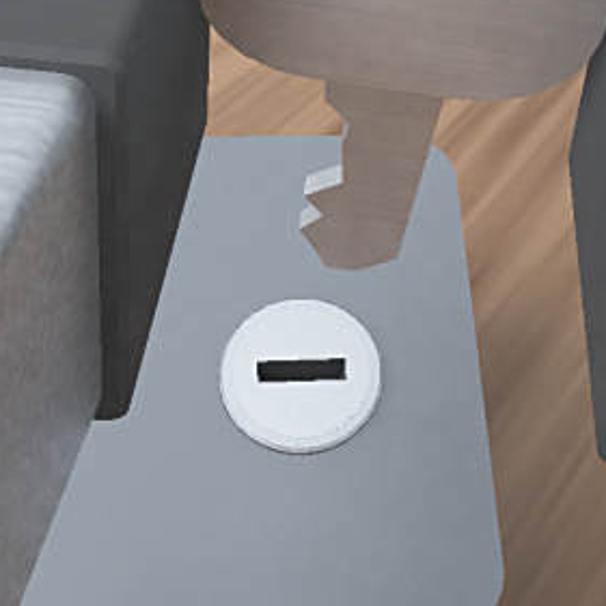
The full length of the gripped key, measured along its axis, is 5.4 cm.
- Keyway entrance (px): (301,370)
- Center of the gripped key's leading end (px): (342,260)
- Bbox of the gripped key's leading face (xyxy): [325, 248, 358, 271]
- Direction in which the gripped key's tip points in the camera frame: [-0.18, 0.64, 0.74]
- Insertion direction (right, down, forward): [-0.14, 0.64, 0.75]
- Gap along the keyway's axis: 36 mm
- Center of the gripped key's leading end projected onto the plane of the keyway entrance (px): (314,427)
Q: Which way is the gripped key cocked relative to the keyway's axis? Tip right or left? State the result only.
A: Left
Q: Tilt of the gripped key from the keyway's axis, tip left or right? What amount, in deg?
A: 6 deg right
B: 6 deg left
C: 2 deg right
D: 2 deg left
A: D
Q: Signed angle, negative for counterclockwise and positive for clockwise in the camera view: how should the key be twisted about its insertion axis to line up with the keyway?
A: -9°
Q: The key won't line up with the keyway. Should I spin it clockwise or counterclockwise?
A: Spin it 9° counterclockwise.
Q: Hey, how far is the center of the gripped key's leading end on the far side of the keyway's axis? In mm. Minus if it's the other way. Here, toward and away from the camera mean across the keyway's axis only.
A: -6
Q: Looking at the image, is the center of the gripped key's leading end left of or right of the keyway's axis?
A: Right
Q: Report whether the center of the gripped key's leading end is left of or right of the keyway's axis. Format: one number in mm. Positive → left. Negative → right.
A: -2
